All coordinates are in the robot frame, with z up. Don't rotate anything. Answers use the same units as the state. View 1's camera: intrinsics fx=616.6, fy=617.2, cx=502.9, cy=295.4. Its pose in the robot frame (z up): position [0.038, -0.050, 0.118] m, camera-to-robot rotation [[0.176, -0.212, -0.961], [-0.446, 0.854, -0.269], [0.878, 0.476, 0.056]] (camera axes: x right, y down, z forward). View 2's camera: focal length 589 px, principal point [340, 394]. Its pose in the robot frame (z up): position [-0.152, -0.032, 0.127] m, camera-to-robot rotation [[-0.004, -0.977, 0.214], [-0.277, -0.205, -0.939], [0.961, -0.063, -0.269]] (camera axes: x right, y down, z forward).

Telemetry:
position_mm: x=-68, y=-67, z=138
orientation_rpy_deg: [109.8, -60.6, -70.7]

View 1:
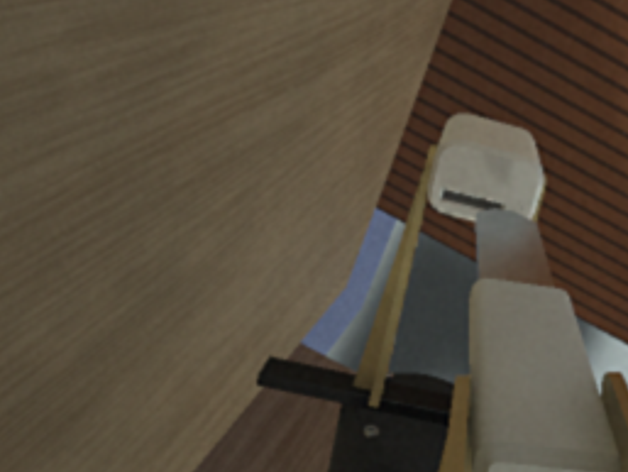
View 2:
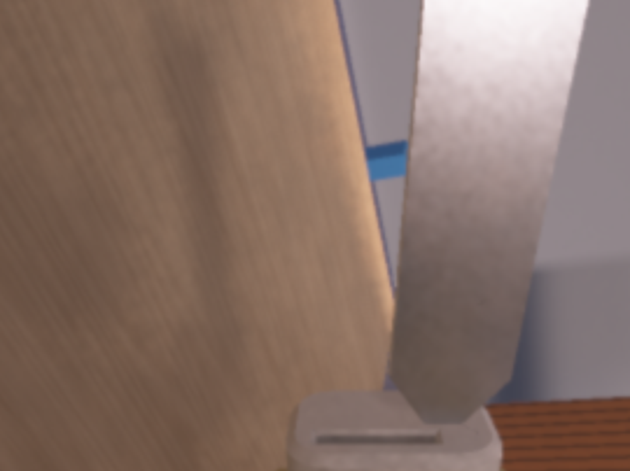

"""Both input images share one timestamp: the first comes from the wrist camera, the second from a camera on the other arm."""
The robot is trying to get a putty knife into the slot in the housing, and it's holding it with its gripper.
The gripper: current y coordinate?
-67 mm
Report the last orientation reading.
[109.8, -60.6, -70.7]
